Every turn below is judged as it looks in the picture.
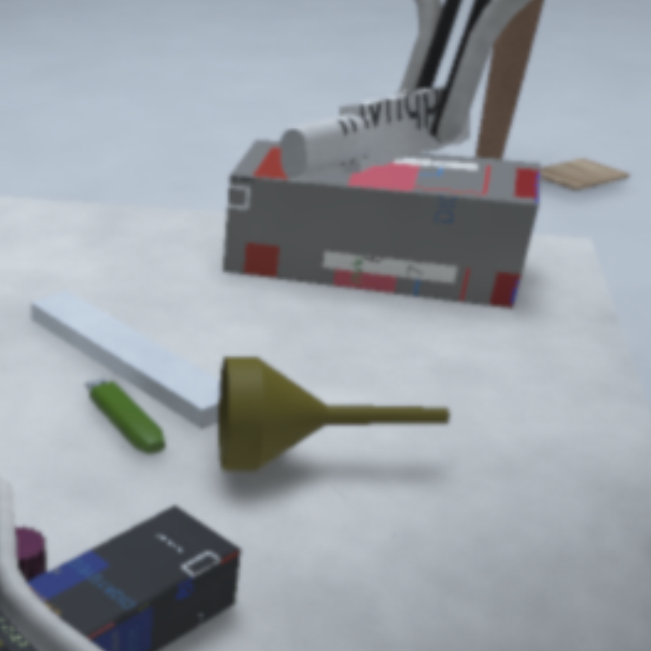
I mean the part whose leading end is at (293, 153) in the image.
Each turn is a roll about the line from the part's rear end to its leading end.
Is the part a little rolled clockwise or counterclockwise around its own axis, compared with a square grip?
Counterclockwise
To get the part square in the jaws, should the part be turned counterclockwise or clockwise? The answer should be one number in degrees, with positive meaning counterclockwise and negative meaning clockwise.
-10
